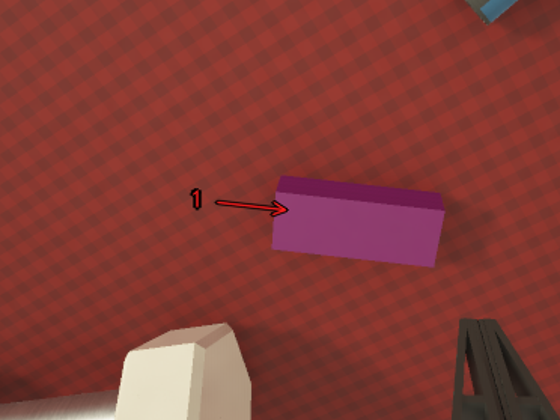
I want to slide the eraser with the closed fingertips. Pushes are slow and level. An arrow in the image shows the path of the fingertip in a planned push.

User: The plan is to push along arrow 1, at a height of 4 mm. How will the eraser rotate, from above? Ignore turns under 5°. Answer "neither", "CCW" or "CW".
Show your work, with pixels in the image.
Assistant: The push goes from [217, 202] to [285, 209].
In the image, it goes mostly right.
The center of mass is at [356, 220].
The push's line passes through the center of mass.
Pushing right, through the center of mass, slides it with almost no turn.
Answer: neither
